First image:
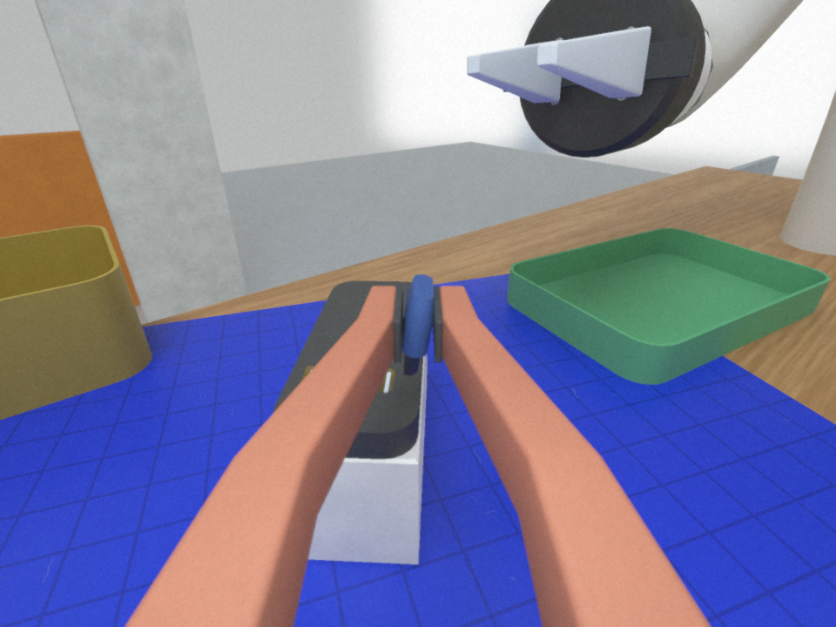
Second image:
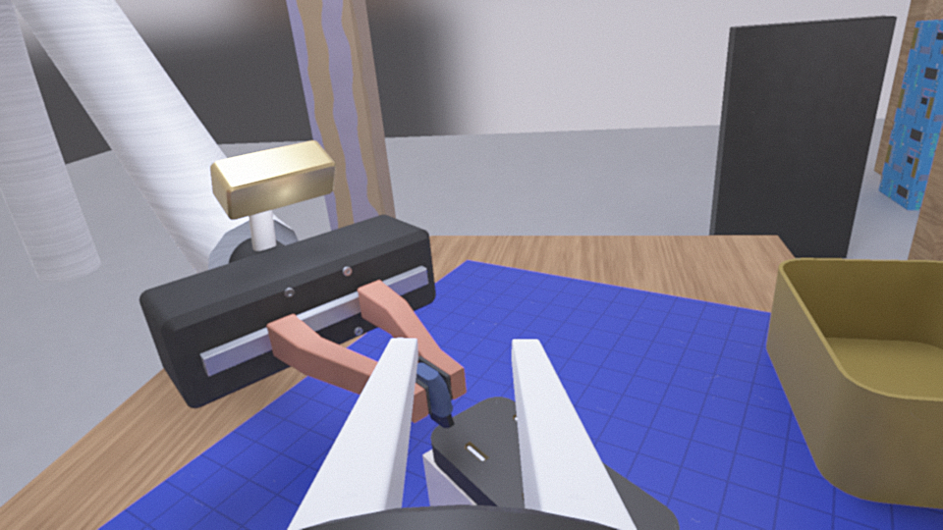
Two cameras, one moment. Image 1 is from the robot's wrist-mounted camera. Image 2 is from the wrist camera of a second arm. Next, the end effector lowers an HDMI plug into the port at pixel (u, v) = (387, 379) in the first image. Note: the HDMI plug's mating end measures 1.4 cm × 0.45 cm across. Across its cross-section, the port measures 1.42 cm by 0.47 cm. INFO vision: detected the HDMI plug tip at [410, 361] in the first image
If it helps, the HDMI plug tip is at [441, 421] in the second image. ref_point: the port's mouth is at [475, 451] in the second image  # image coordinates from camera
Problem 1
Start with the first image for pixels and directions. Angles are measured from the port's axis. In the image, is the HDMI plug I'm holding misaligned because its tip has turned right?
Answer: No
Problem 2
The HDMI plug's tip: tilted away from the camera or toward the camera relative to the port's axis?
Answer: Away
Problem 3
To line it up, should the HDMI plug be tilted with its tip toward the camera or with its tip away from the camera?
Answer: Tilt it 3.6° with its tip toward the camera.
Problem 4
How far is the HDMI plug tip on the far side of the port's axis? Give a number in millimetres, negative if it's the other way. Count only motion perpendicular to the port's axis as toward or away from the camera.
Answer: -11.7
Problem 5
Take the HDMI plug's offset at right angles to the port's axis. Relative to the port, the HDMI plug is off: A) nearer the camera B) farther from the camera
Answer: A
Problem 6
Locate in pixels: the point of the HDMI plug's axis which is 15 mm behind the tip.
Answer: [417, 323]
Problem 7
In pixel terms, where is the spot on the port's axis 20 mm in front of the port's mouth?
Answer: [385, 333]
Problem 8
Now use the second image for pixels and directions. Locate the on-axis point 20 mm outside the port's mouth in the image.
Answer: [472, 416]
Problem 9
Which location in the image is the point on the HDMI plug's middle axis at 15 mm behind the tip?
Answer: [432, 395]
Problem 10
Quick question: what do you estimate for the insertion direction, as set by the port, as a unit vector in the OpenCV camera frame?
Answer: [0.08, 0.91, 0.41]
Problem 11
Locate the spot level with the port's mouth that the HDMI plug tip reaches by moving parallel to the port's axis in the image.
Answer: [444, 449]
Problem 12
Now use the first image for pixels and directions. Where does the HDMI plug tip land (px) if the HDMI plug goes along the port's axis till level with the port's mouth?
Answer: [411, 400]
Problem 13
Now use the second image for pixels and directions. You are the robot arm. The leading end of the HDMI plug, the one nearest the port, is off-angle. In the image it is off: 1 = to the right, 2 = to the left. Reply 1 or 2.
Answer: 1
